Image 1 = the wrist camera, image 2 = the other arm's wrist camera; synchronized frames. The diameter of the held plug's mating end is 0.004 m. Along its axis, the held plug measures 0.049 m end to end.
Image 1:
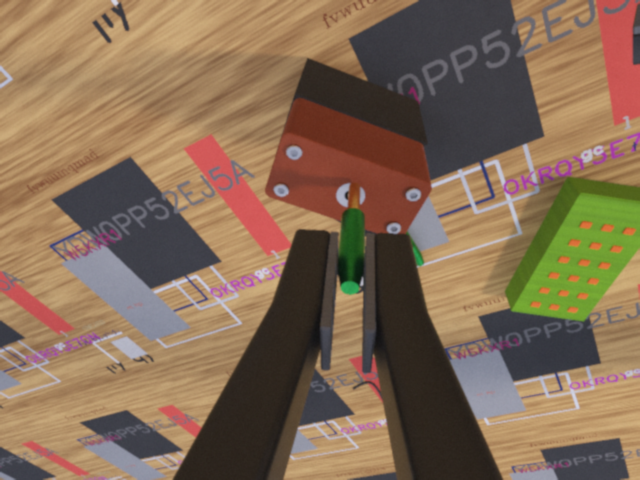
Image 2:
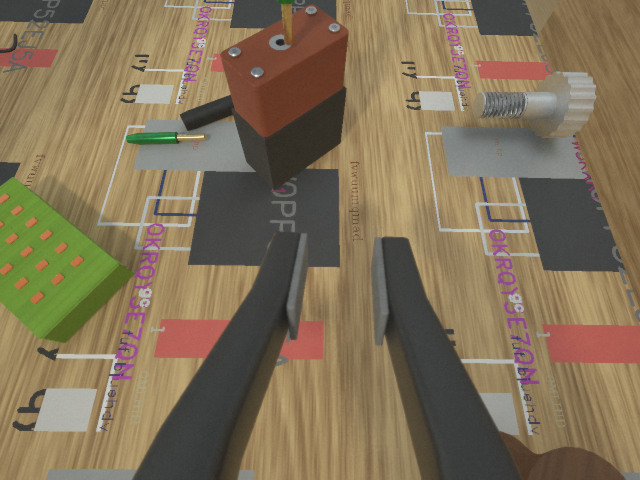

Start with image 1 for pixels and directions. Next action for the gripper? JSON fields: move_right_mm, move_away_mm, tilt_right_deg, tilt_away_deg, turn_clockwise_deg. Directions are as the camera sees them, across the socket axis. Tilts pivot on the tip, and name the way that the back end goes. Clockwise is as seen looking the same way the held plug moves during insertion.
{"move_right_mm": -1.2, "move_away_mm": 5.2, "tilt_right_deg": 0, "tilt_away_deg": 0, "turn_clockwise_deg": 0}
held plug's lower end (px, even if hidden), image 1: (354, 186)
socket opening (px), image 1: (350, 195)
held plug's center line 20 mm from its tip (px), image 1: (353, 221)
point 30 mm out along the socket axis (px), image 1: (347, 250)
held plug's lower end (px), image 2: (289, 43)
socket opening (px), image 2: (280, 42)
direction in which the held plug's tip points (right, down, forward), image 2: [-0.02, 0.40, 0.91]
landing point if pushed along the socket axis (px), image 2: (289, 48)
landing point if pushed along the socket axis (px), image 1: (354, 183)
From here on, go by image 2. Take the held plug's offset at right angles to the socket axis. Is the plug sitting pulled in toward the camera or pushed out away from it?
Pulled in toward the camera, 4 mm.
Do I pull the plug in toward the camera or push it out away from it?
Push it out away from the camera, 4 mm.
